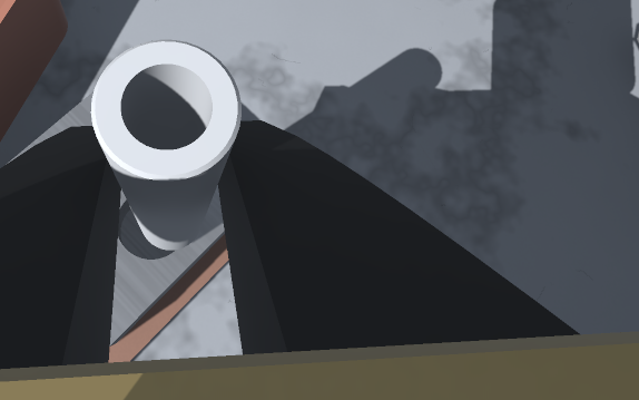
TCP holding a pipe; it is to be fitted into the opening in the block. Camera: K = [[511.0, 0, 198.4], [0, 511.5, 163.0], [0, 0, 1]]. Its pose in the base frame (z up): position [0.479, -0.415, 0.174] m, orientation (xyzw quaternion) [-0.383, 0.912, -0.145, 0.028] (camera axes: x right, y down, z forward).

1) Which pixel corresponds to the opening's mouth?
(152, 223)

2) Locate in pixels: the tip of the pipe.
(171, 218)

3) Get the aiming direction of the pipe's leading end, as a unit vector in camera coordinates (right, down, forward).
[-0.05, 0.25, 0.97]

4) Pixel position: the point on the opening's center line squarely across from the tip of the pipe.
(151, 221)

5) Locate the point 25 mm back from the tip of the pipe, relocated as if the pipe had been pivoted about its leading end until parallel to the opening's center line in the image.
(171, 199)

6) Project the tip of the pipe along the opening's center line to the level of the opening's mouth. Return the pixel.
(170, 221)

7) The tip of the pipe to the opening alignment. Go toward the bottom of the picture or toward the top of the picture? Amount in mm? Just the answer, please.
0.7 mm down

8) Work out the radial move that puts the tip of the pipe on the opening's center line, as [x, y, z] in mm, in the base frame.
[3.3, 4.3, 0.0]

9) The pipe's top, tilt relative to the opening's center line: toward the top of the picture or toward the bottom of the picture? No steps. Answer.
Down

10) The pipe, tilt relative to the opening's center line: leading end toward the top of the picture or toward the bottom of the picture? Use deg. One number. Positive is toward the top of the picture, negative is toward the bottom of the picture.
2

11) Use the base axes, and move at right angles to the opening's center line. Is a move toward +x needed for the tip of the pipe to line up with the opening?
Yes

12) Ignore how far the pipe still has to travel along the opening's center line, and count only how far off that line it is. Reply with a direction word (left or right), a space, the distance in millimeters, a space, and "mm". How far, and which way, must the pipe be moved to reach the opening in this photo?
left 5.4 mm

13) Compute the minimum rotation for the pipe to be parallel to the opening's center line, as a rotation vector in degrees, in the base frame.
[2, 1, 0]

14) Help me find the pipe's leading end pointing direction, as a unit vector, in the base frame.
[0.01, -0.03, -1.00]
